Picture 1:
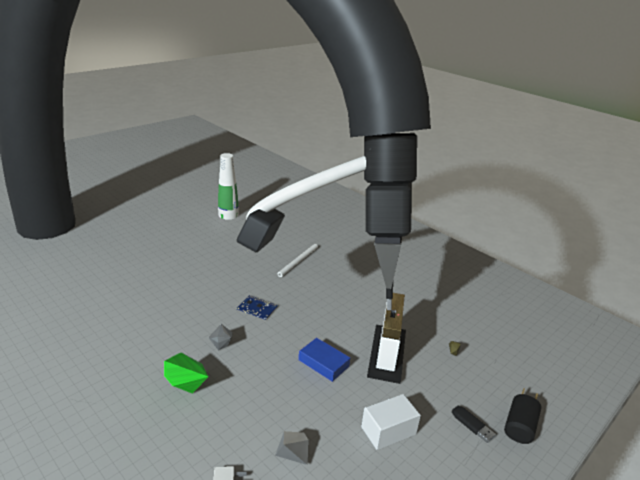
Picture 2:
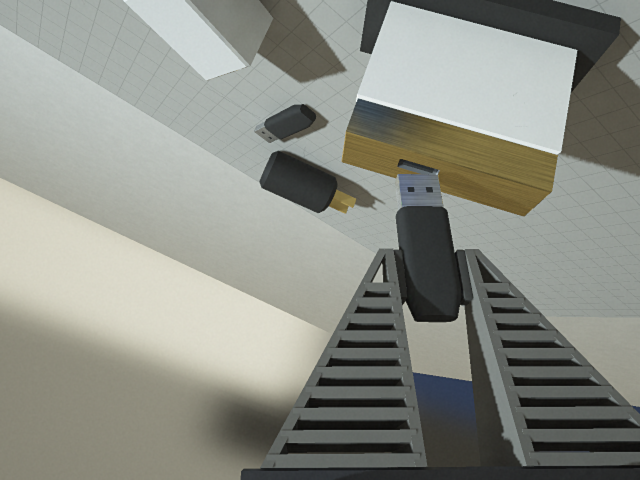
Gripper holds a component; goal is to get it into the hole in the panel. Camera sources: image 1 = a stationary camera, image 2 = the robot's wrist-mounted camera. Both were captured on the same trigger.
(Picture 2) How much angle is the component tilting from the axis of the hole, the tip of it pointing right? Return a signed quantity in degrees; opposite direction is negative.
-19

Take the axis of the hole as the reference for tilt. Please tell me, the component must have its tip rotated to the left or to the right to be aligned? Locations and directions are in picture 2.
To the right.

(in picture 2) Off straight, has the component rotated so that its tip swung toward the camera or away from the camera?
Away from the camera

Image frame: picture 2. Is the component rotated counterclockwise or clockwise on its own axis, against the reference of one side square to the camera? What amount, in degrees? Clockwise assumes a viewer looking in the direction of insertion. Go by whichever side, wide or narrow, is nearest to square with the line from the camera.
Clockwise, 17 degrees

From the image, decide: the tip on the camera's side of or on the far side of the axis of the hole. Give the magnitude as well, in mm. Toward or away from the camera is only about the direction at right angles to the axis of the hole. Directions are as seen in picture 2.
Camera's side, 5 mm

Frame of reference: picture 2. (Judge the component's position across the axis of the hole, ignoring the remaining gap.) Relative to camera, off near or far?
Near

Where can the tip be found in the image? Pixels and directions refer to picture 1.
(389, 308)

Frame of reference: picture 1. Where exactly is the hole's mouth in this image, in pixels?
(393, 313)

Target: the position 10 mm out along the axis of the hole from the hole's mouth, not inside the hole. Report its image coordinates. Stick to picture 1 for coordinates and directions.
(394, 306)

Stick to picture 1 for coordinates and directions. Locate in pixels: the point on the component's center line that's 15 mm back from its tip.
(389, 294)

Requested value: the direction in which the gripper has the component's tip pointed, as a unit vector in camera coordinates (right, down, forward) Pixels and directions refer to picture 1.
[0.02, 0.98, 0.20]

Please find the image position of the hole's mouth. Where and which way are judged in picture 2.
(418, 168)

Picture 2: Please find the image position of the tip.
(416, 178)

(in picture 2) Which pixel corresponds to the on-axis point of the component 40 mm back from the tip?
(434, 305)

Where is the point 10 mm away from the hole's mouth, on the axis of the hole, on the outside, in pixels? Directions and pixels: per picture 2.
(410, 195)

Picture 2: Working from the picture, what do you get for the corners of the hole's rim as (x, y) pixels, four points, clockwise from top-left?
(399, 158), (440, 170), (435, 178), (396, 166)

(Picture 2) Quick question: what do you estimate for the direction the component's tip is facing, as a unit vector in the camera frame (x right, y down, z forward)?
[-0.01, -0.87, 0.48]

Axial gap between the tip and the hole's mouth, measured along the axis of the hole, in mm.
6 mm

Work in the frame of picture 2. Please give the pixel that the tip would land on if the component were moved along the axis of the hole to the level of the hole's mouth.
(421, 160)

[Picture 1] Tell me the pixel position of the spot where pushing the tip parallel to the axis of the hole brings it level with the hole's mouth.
(388, 313)

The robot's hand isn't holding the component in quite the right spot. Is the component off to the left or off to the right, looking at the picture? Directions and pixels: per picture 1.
It's off to the left.
